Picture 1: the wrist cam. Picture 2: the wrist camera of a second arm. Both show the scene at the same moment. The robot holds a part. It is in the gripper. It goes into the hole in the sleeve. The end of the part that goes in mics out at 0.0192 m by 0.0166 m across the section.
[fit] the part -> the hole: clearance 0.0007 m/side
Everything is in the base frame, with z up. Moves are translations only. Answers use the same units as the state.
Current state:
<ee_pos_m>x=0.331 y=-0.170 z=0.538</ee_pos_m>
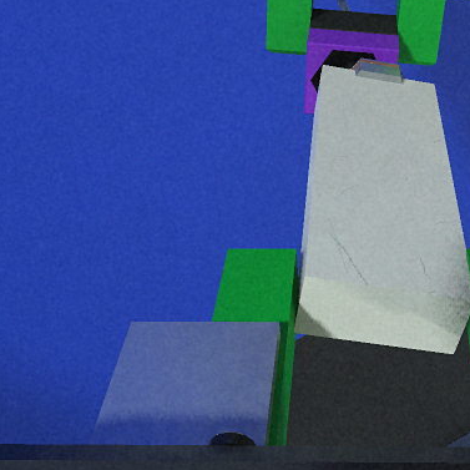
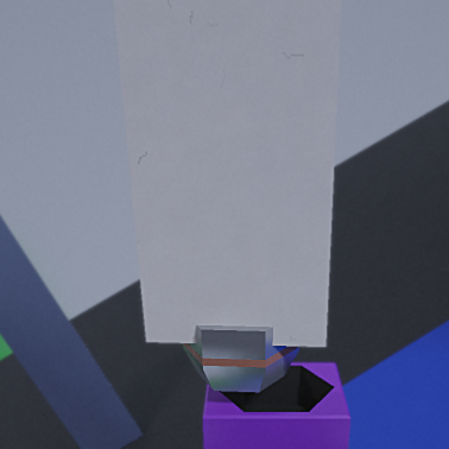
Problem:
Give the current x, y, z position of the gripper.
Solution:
x=0.331 y=-0.170 z=0.538

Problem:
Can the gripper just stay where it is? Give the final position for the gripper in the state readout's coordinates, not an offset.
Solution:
x=0.331 y=-0.170 z=0.538
